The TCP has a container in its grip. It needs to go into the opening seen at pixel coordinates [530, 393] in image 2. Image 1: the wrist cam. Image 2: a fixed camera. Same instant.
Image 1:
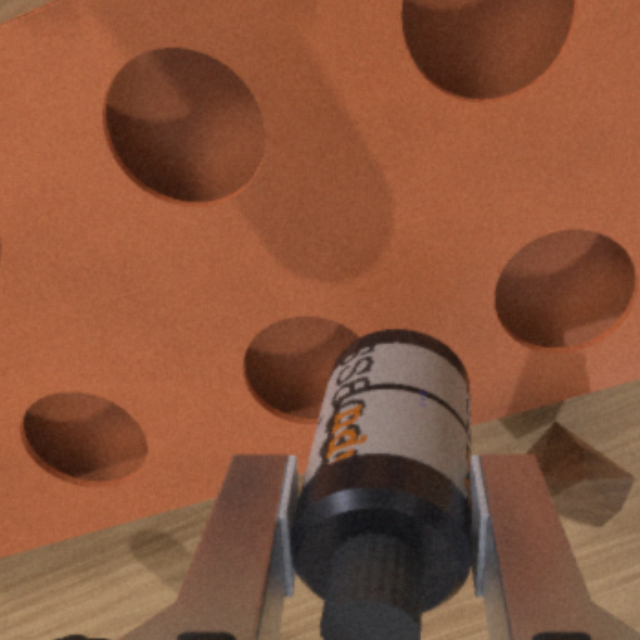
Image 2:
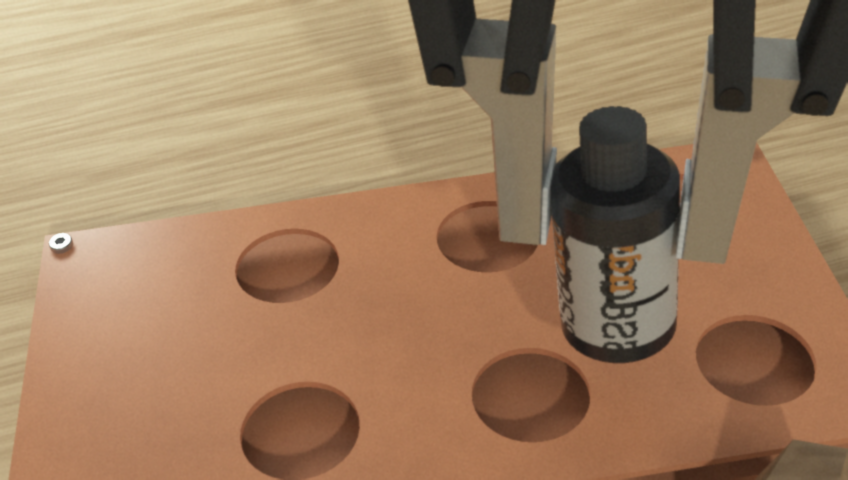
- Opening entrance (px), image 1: (309, 373)
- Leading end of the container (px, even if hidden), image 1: (400, 383)
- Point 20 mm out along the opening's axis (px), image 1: (302, 430)
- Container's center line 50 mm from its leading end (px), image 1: (376, 578)
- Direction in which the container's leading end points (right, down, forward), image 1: [0.09, -0.55, 0.83]
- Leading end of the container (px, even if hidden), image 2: (618, 326)
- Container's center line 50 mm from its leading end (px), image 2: (613, 163)
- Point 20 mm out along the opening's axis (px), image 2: (531, 341)
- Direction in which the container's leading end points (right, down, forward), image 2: [0.14, 0.74, 0.66]
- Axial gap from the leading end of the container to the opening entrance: 17.7 mm
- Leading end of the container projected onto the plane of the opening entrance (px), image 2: (614, 372)
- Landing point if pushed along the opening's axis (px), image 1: (398, 335)
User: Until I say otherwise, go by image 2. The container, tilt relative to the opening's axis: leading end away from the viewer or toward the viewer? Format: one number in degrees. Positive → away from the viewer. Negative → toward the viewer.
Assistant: -2
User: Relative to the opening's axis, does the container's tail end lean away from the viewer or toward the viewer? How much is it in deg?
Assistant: Away, 2 degrees
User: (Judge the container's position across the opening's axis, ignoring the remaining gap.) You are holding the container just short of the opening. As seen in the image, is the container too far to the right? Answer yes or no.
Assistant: Yes
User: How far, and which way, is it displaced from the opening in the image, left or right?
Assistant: 20.4 mm right
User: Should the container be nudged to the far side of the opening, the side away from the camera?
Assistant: No
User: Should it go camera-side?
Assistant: Yes.
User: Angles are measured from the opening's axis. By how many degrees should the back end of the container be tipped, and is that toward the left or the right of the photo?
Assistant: 5°, toward the right.
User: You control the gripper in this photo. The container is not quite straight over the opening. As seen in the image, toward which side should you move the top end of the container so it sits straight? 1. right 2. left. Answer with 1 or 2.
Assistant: 1
